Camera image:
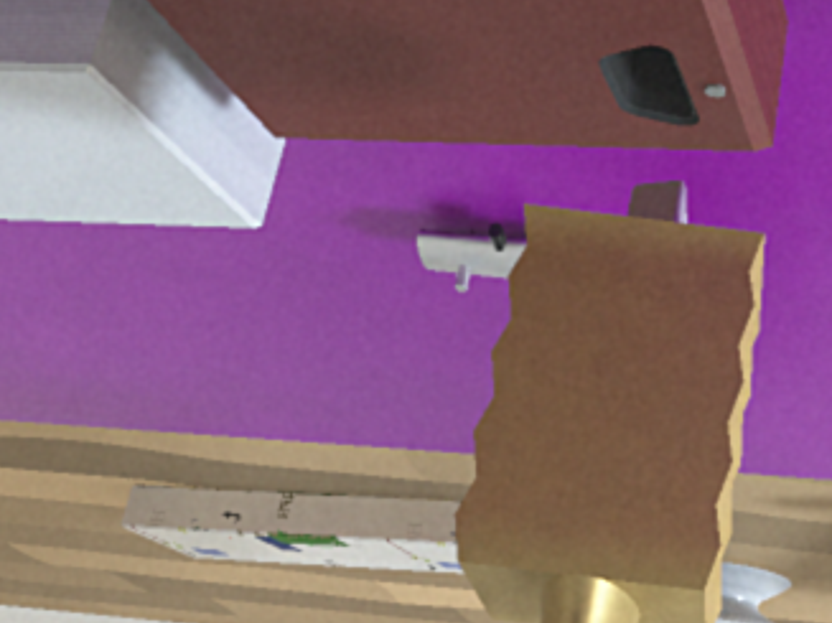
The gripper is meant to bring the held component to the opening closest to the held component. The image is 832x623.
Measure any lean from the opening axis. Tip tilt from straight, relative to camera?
3° away from the camera.
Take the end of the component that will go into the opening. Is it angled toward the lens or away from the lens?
Away from the lens
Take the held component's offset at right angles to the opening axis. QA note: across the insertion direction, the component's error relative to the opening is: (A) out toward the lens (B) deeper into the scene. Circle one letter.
B
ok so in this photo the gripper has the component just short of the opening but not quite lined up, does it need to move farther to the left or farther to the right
farther to the left
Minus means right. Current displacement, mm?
-3.1 mm
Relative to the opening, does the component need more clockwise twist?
No.
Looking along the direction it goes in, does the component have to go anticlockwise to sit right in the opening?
Yes
